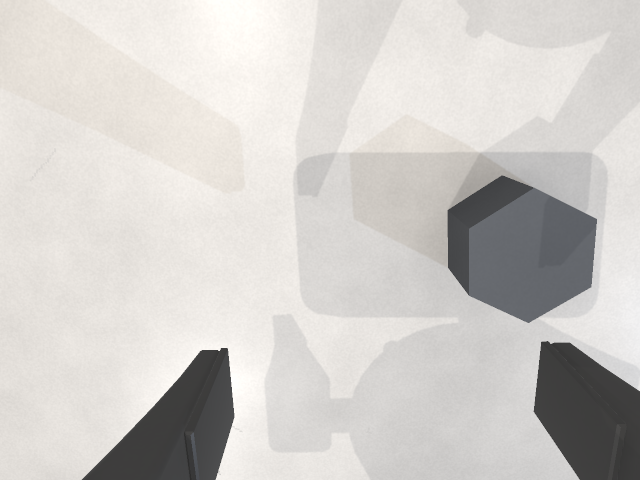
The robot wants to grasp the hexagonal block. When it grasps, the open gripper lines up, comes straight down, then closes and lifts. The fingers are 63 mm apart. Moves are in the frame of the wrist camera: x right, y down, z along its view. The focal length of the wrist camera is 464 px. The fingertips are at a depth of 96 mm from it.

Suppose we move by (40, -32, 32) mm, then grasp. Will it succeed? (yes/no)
yes

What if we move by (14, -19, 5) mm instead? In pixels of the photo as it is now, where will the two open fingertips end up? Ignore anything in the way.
(300, 289) and (591, 282)
